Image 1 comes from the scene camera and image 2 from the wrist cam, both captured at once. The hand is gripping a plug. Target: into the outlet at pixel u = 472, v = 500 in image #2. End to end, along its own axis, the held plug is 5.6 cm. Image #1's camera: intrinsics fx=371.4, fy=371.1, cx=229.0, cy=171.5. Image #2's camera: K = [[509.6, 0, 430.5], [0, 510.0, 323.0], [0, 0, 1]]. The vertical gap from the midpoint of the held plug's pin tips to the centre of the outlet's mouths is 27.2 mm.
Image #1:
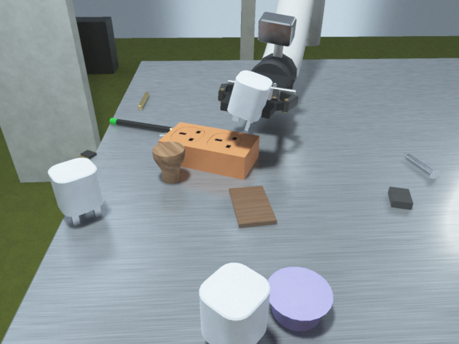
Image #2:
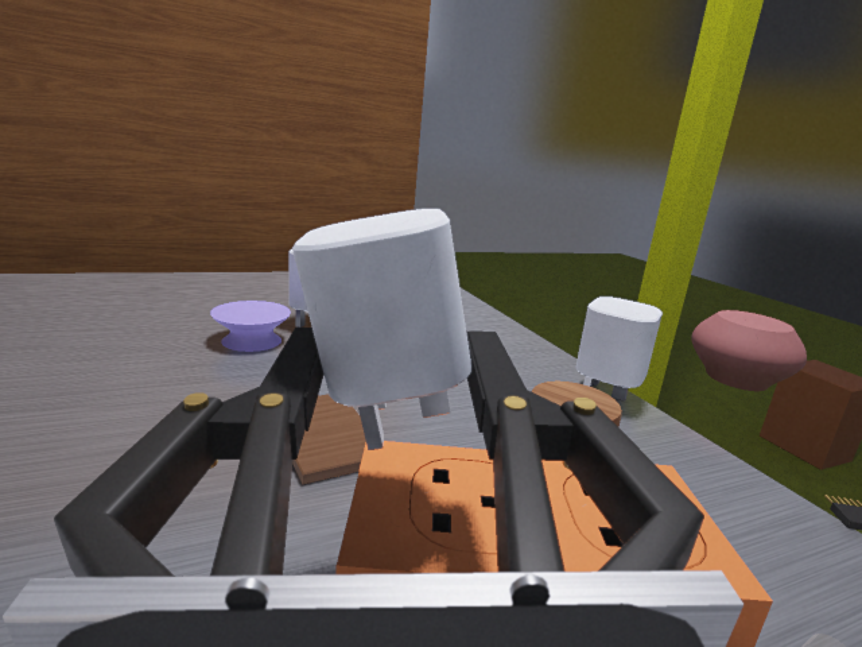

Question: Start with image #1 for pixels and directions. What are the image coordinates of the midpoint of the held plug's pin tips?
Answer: (241, 123)
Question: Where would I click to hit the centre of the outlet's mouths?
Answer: (224, 141)
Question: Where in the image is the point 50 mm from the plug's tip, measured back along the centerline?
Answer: (253, 84)
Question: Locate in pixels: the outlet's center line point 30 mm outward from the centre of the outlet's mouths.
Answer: (224, 118)
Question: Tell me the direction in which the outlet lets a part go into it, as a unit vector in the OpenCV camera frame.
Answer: [-0.01, 0.84, 0.53]
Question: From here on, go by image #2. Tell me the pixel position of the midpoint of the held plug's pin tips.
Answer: (410, 417)
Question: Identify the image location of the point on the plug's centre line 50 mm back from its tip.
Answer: (376, 247)
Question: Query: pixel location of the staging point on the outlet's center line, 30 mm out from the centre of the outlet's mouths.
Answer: (484, 414)
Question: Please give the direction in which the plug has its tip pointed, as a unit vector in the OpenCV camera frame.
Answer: [0.16, 0.93, 0.32]
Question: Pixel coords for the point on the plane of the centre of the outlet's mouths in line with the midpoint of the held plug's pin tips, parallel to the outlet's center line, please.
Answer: (403, 496)
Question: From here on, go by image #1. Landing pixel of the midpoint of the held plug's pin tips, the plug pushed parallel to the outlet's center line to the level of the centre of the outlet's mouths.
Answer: (240, 143)
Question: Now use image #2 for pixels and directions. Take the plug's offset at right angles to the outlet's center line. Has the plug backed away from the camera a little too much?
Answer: No
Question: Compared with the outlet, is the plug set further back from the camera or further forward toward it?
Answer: Further forward
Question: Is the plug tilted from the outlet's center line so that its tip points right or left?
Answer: right
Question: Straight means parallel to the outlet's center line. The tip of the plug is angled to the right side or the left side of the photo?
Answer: It is angled to the right side.
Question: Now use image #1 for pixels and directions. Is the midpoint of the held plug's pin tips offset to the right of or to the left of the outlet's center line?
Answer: right
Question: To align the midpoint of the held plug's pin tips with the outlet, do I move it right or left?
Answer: left
